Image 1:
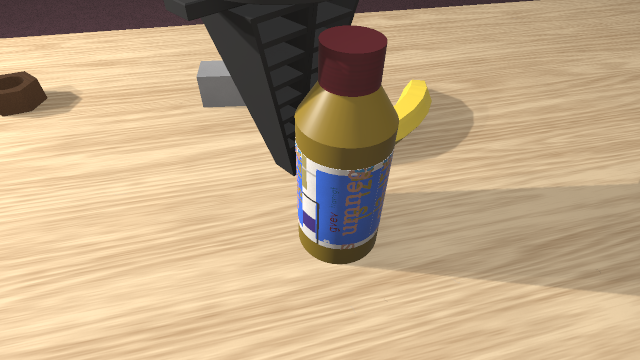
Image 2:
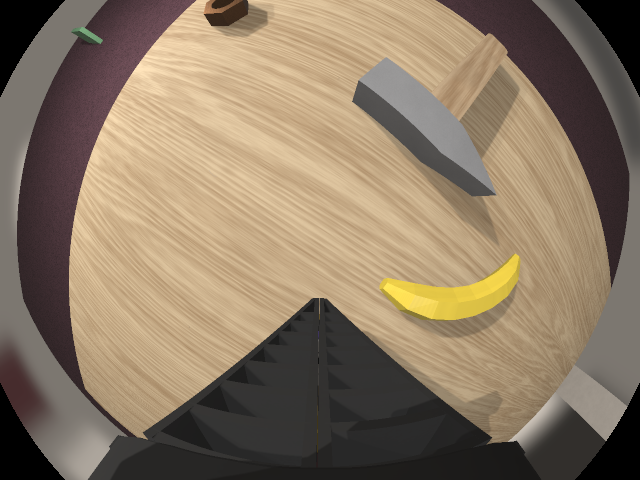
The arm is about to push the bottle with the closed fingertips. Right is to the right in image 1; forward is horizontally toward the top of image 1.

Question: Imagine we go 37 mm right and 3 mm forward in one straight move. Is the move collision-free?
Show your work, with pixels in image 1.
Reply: Path of the gripper's tip: (289, 167) to (347, 164)
Height above the table: 29 mm to 29 mm
After 4 mm, a finger hits the bottle at (308, 97).
Answer: No
